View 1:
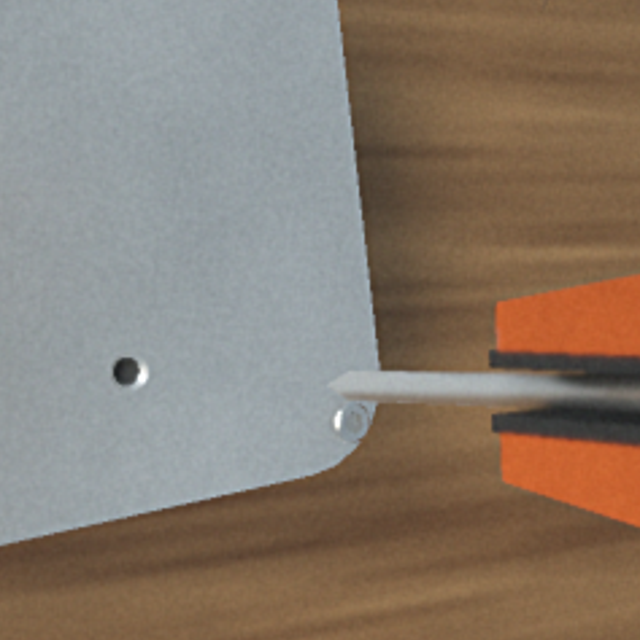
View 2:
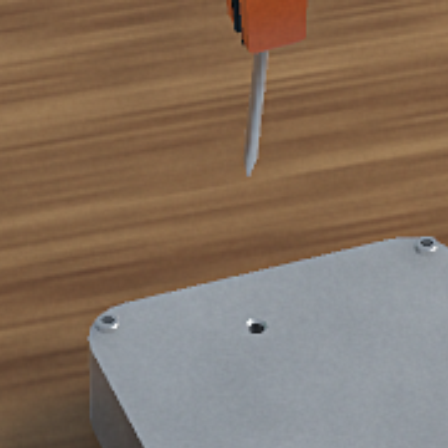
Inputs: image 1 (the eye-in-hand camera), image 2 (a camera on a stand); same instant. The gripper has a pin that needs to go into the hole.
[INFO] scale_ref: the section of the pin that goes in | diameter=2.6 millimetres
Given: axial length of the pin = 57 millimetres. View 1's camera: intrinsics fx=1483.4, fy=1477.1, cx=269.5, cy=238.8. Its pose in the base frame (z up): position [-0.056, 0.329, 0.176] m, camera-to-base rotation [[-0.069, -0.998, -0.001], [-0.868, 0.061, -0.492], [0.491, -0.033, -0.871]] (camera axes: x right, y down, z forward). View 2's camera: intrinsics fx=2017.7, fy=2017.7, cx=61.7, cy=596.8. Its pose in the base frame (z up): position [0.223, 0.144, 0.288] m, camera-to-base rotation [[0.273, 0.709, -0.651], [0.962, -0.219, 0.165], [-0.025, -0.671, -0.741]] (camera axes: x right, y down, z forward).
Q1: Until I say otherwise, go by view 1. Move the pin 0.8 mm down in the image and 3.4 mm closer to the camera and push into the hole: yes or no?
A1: No. Swing the pin's back end 2.0° down in the image and 2.2° farther from the camera, pivoting on its tip. Then make that move, and slide it straight in.
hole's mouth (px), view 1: (129, 371)
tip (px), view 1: (330, 385)
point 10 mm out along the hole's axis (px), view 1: (167, 375)
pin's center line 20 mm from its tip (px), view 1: (454, 388)
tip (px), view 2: (248, 175)
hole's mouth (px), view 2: (256, 326)
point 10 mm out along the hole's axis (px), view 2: (258, 287)
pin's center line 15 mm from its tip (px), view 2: (255, 109)
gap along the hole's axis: 37.7 mm
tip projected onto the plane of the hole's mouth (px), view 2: (240, 329)
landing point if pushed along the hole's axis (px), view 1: (156, 367)
